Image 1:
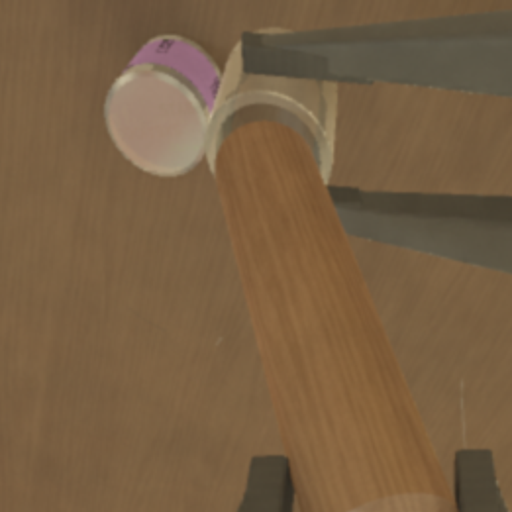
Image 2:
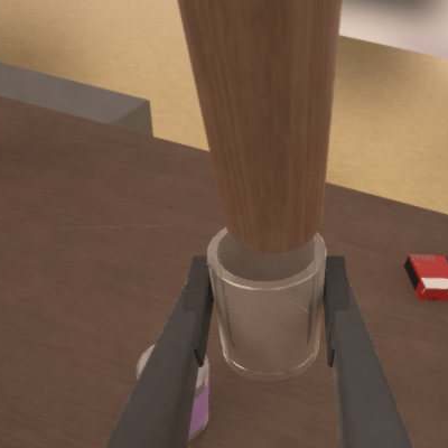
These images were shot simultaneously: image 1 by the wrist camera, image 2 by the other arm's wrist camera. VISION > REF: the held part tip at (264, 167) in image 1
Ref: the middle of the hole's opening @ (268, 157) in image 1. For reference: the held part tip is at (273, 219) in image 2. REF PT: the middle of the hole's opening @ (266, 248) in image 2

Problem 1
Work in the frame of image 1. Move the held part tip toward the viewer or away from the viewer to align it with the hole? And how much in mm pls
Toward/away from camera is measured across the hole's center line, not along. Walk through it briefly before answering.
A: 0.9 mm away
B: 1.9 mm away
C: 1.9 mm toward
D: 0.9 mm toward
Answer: Image 1: leading end at (264, 167), hole at (268, 157)
Image 2: leading end at (273, 219), hole at (266, 248)
Let g be the gap along the axis, d the offset away from image 1's camera, and s the offset to the right in image 1
s ≈ -0.6 mm
In image 1 it looks 2.4 mm out along the axis: 0.47 g + 0.88 d = 2.4
In image 2 it looks 6.9 mm out along the axis: 0.79 g + 0.16 d - 0.59 s = 6.9
Solving: g = 8.7 mm, d = -1.9 mm
Final answer: B
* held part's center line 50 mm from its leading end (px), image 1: (308, 300)
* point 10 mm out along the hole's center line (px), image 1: (264, 178)
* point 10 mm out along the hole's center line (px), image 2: (265, 215)
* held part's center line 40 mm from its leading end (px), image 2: (264, 56)
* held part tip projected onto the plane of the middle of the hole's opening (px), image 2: (274, 247)
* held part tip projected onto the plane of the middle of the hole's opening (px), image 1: (267, 149)
